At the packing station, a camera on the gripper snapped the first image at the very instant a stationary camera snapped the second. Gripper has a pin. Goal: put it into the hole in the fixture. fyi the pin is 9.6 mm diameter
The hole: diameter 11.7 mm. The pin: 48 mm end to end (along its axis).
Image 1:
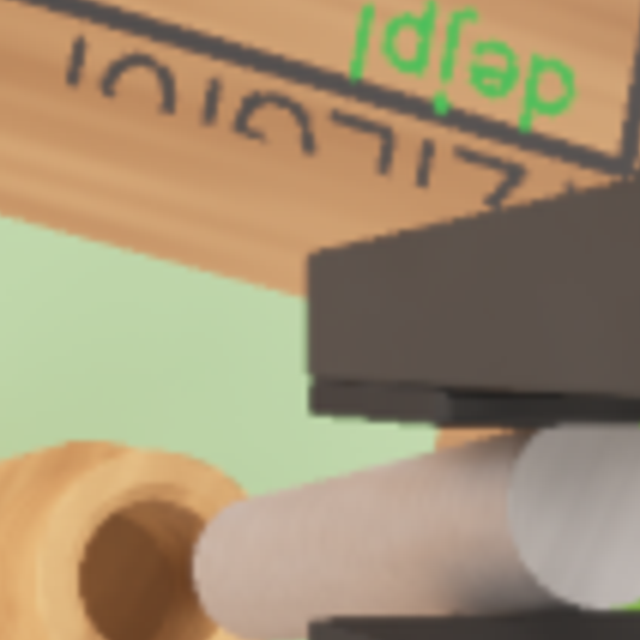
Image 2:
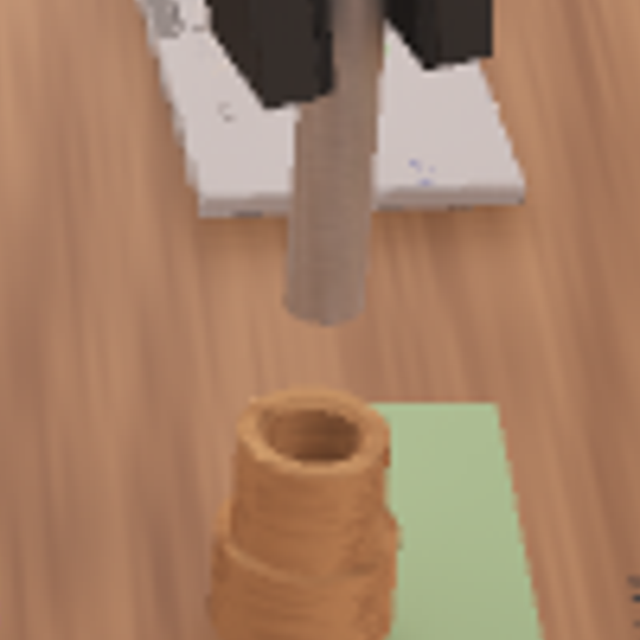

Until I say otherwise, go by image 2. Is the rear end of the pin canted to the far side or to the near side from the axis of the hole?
far side

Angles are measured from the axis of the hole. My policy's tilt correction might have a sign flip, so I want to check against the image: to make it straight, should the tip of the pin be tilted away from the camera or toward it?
The tip should be tilted away from the camera.

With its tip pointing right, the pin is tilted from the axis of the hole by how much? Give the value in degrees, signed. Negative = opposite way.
0

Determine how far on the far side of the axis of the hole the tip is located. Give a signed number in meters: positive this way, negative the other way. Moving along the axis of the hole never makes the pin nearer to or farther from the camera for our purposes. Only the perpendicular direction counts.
-0.0004

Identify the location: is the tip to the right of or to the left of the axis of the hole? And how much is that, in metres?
0.0000 m

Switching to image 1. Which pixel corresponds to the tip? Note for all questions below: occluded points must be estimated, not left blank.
[263, 570]

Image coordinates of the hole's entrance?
[161, 580]

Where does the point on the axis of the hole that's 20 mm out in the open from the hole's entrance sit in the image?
[266, 567]

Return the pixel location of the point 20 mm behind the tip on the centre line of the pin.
[379, 549]

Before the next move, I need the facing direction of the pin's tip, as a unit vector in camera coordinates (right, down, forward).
[-0.25, 0.14, 0.96]

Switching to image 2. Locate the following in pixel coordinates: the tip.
[323, 303]

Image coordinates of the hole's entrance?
[314, 429]

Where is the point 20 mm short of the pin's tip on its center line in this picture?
[334, 158]

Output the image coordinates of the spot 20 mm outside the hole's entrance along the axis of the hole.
[324, 292]

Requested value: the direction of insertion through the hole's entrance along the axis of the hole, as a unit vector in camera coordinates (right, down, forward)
[-0.03, 0.87, 0.50]

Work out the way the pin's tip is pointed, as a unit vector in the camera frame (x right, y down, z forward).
[-0.04, 0.89, 0.46]

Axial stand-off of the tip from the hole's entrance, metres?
0.0186 m

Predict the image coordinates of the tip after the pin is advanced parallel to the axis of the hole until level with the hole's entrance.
[313, 431]

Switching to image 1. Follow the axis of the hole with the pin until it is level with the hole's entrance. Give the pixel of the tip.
[165, 581]

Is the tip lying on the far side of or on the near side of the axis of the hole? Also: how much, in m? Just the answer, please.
0.0003 m to the far side
